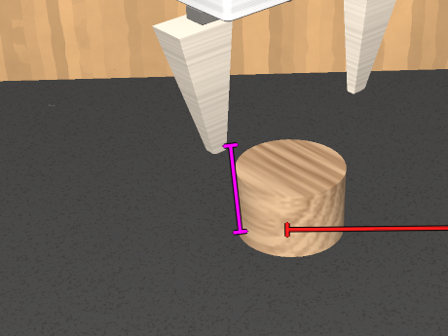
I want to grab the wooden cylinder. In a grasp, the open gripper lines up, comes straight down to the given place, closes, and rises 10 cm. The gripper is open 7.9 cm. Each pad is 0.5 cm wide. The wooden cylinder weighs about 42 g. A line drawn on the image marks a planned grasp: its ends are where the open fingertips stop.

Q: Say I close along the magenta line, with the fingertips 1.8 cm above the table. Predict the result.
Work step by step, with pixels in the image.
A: Open fingertips: (230, 145) and (240, 231)
Way in: clear.
The fingers overlap it by 1.5 cm from their tips.
They only catch its edge, so the first finger pushes it aside.
Answer: A finger catches its edge, and pushes it aside.
